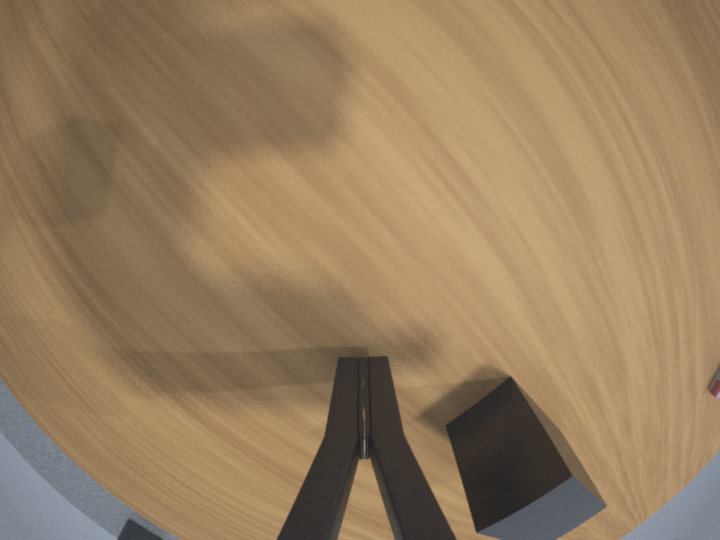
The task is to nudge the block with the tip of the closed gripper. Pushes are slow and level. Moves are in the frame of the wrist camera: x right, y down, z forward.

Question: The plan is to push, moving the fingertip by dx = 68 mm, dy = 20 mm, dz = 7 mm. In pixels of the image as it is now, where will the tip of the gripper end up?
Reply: (530, 402)

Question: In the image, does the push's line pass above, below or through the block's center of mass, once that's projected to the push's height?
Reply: Above it

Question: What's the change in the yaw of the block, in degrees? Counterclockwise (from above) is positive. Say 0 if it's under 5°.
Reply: -35
